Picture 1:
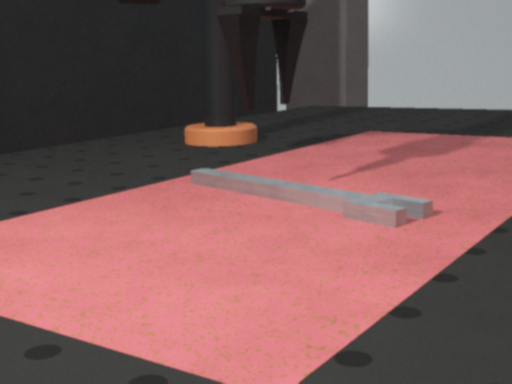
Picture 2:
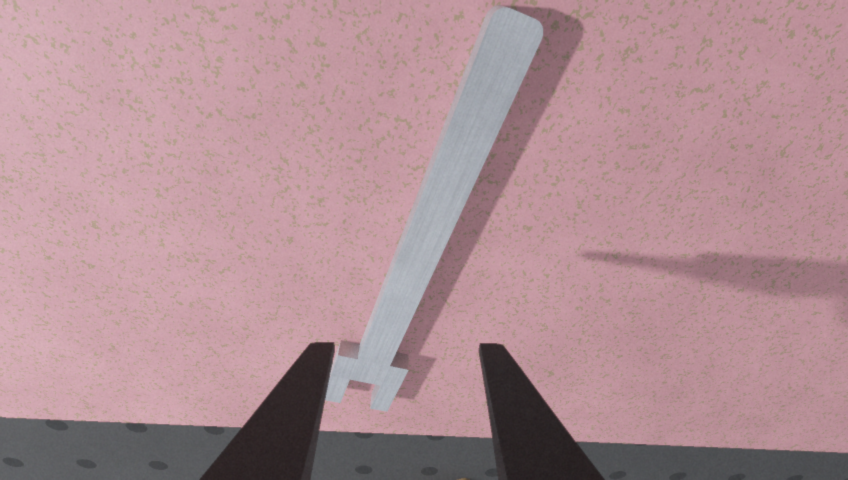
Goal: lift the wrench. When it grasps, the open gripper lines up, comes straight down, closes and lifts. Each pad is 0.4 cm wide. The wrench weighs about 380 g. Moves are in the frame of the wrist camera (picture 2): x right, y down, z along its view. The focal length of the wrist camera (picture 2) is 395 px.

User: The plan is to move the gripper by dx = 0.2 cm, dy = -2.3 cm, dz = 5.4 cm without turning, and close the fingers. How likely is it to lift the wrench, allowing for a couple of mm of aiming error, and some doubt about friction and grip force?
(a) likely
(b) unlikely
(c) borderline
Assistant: c

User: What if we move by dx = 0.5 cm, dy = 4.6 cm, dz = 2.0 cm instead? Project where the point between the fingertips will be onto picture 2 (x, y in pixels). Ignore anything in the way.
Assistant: [422, 454]

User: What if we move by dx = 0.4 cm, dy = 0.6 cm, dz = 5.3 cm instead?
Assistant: [420, 327]
